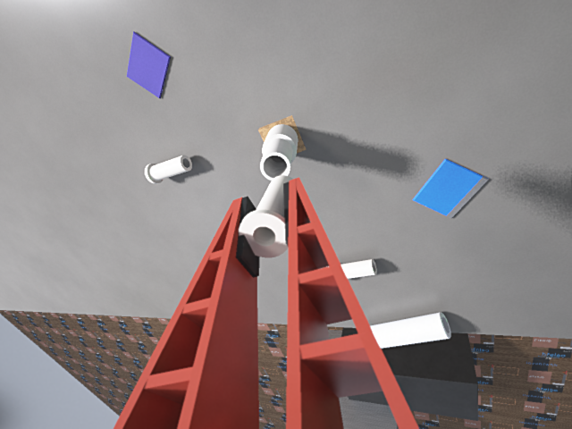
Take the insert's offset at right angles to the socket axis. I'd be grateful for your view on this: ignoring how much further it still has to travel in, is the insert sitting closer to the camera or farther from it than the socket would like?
closer

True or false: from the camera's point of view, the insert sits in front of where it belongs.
True

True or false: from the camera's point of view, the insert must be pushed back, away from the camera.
True

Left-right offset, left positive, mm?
-5.4 mm

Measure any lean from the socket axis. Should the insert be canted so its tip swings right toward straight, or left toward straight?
Left

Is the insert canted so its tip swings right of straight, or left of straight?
Right
